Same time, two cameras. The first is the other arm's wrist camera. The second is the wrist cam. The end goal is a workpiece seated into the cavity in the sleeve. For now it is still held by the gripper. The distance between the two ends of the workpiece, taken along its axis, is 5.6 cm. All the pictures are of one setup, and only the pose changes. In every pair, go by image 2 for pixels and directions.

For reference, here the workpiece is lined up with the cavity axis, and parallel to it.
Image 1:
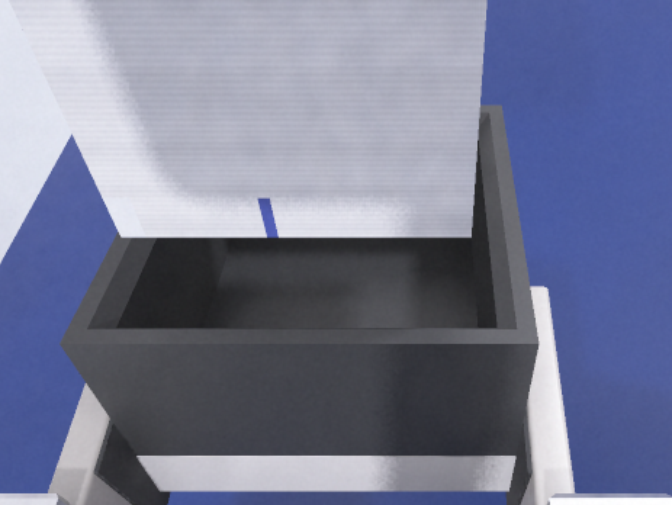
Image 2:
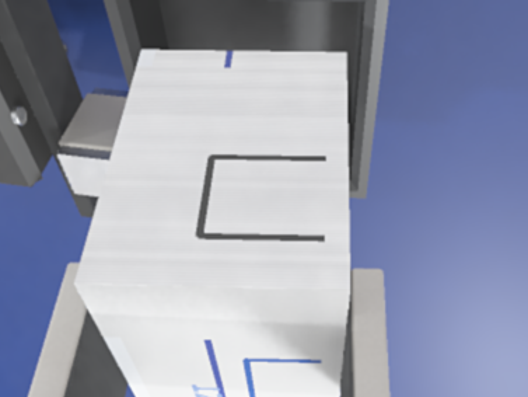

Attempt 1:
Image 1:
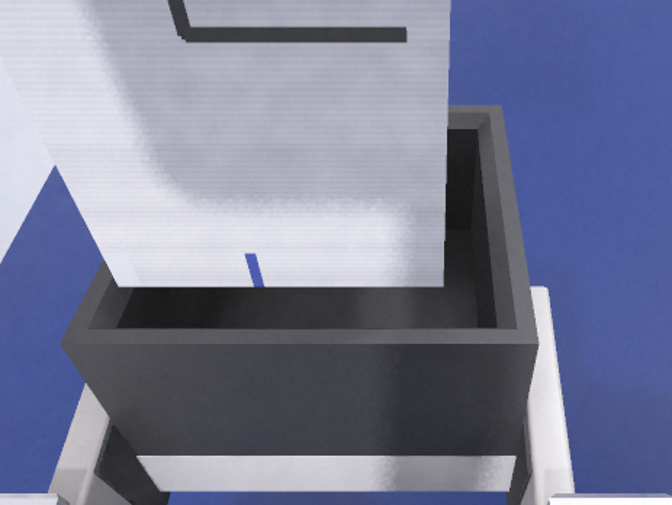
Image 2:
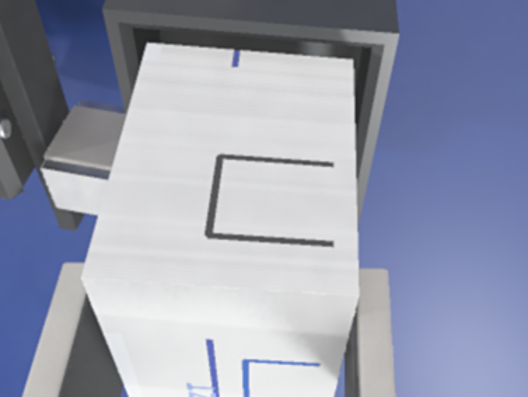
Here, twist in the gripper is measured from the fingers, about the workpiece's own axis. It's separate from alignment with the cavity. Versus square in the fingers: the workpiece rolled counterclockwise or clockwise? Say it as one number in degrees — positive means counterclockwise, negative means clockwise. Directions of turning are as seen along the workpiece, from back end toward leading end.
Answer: -4
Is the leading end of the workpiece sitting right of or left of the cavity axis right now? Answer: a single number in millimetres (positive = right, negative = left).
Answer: -0.5
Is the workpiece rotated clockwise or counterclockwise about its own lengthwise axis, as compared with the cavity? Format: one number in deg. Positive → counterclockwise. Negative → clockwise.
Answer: 0
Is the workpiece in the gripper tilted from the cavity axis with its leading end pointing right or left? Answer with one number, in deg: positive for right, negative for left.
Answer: 0
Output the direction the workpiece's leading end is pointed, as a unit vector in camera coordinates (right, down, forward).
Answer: [0.03, -0.85, 0.53]

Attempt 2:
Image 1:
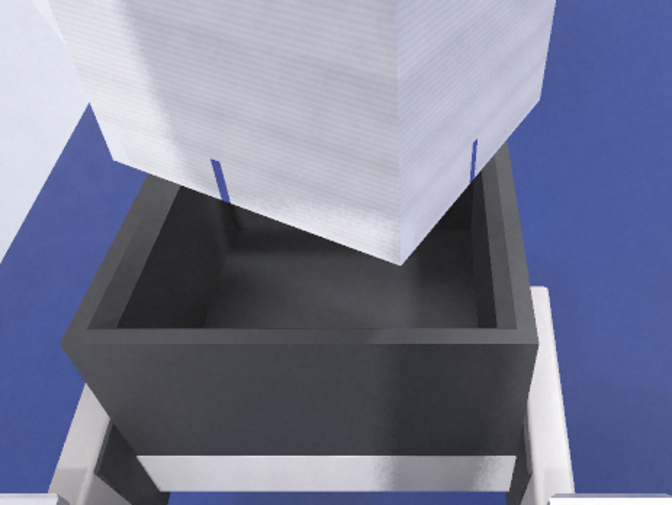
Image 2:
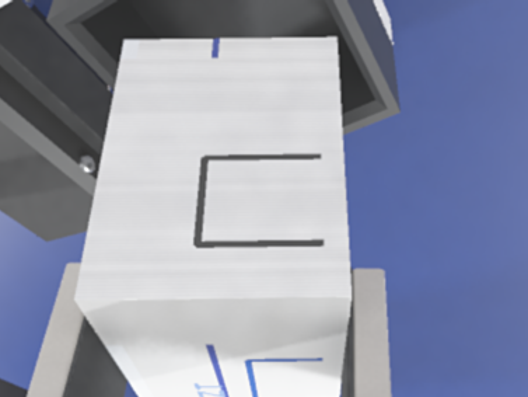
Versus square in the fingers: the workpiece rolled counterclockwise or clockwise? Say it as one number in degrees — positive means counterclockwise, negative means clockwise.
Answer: 0
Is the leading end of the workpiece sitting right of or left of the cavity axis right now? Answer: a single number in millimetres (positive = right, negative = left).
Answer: 1.6
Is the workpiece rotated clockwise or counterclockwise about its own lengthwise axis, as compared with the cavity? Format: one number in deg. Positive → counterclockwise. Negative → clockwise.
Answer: -28
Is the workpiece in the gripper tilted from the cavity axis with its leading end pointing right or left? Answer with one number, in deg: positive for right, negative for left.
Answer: -1
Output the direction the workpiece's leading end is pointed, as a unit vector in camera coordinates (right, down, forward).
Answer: [-0.01, -0.89, 0.46]

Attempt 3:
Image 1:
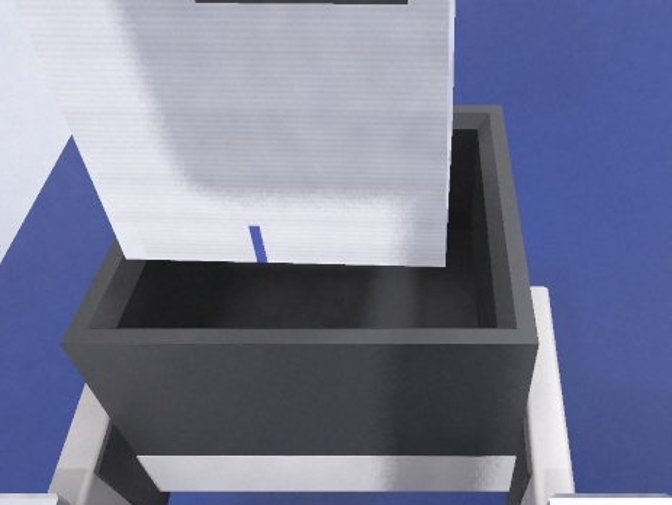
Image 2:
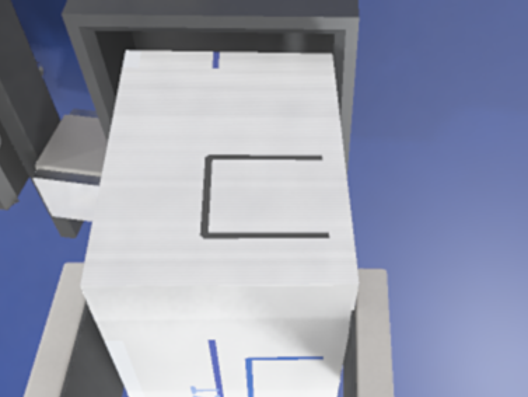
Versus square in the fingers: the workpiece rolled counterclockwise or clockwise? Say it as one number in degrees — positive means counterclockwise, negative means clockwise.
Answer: -3
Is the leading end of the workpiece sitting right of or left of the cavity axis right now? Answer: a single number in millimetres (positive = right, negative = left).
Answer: 1.9
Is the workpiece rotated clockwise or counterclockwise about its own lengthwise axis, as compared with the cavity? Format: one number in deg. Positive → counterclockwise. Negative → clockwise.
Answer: -3
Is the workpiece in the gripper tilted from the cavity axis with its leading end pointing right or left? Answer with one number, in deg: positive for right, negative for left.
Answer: -4
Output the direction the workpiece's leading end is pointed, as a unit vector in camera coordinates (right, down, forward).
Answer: [-0.04, -0.84, 0.53]
